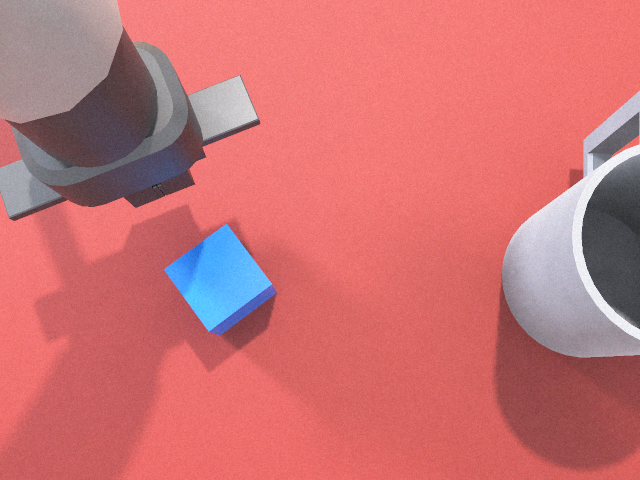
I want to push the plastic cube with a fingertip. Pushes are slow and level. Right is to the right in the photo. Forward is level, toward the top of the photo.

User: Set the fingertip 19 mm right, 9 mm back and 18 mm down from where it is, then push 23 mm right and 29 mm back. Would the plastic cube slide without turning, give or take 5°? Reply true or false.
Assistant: false
